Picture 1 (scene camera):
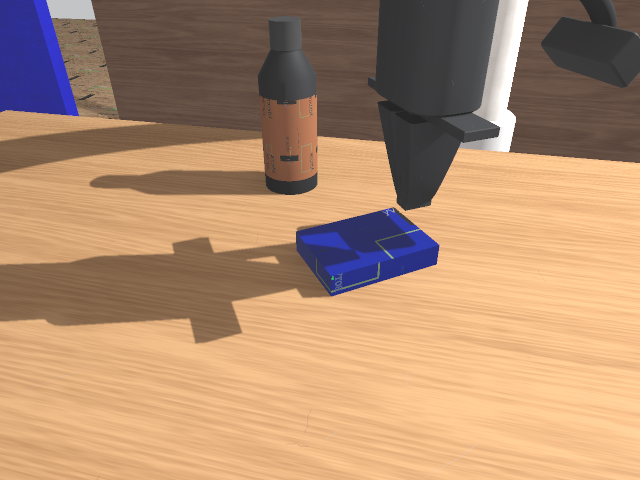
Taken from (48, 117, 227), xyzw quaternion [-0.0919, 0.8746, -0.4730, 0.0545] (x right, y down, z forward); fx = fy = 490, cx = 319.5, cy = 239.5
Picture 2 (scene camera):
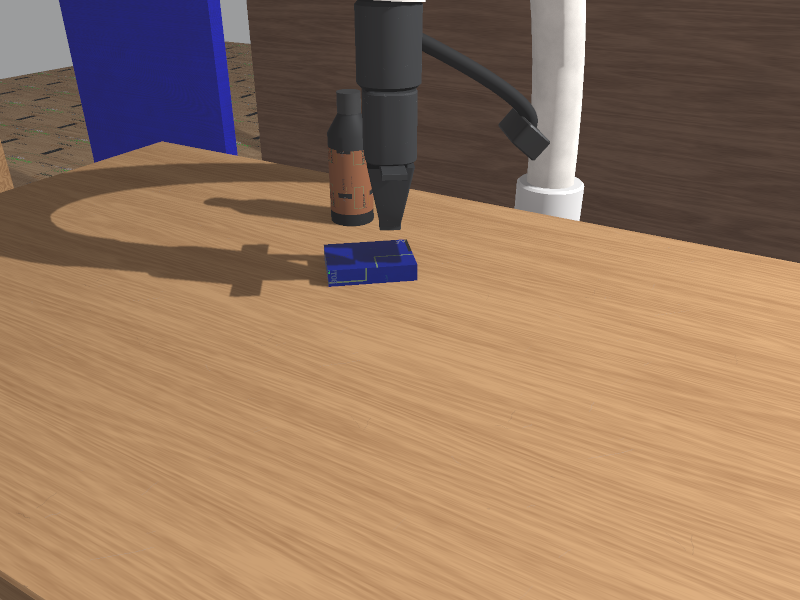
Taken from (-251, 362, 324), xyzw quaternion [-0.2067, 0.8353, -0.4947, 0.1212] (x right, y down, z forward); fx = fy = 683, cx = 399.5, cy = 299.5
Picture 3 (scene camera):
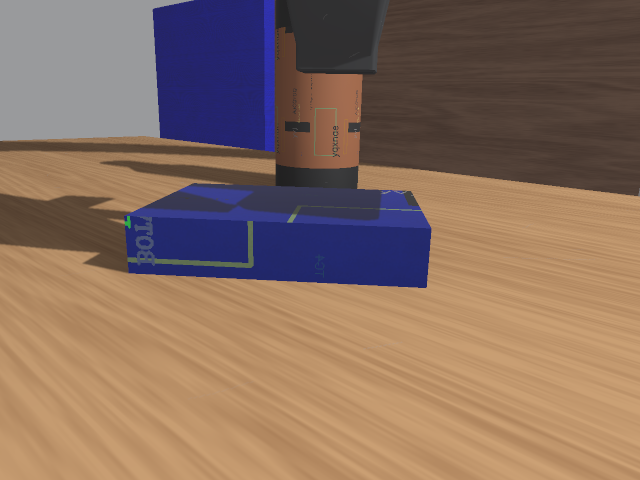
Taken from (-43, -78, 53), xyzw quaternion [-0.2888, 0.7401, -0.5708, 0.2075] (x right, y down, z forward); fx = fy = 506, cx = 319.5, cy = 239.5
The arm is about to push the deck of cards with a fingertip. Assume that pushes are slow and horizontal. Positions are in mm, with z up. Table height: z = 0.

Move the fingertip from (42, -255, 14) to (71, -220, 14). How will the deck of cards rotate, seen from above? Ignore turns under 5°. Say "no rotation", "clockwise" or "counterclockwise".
no rotation
